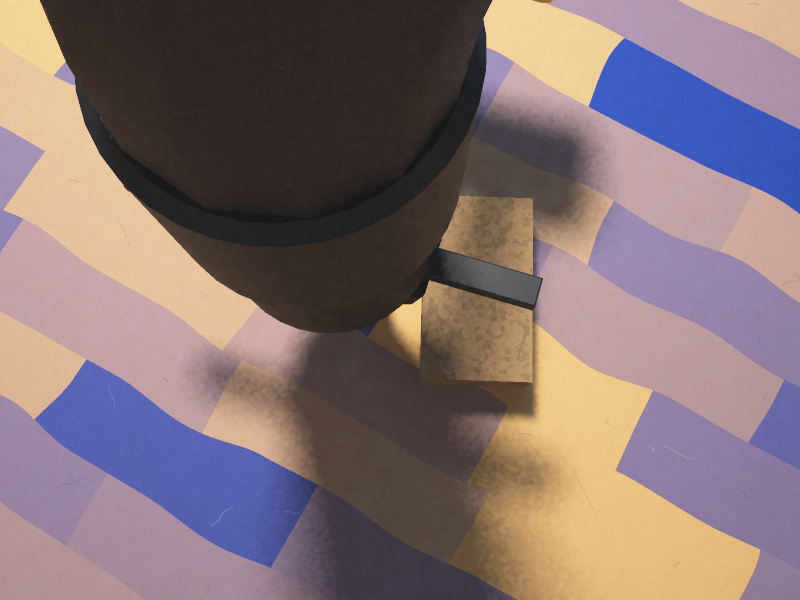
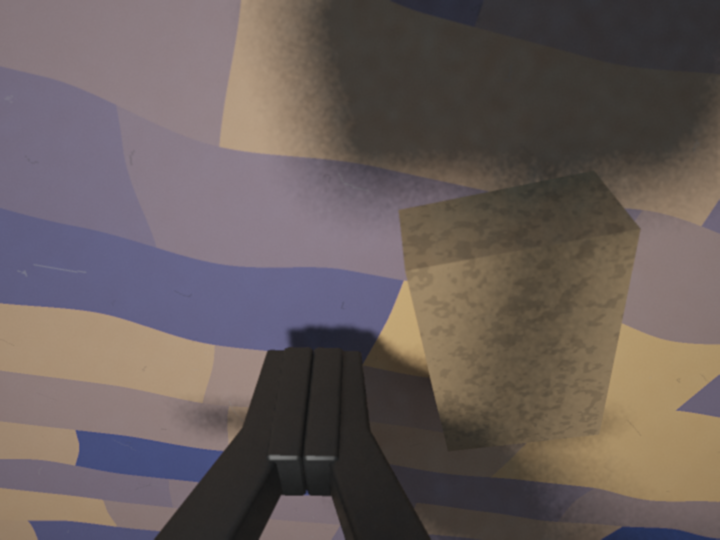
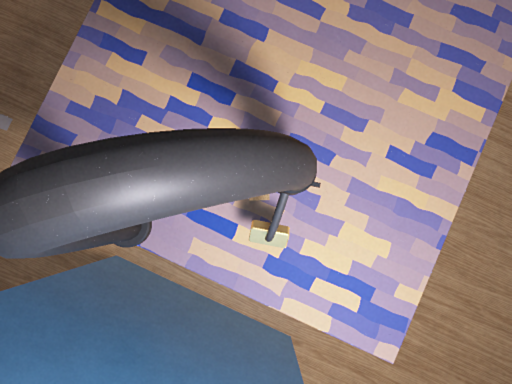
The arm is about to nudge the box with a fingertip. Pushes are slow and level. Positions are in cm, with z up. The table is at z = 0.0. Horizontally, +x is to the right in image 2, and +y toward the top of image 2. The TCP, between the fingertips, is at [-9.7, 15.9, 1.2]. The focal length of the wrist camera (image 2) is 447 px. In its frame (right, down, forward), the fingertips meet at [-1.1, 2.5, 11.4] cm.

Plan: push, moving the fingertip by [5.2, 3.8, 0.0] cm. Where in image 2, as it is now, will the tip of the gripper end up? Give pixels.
[566, 253]

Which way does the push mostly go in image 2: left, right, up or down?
right

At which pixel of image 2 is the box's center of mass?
[509, 333]

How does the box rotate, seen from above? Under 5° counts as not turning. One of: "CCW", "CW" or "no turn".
CW

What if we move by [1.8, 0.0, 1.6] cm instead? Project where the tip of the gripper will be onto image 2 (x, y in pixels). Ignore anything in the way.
[390, 425]

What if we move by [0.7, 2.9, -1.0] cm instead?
[342, 256]
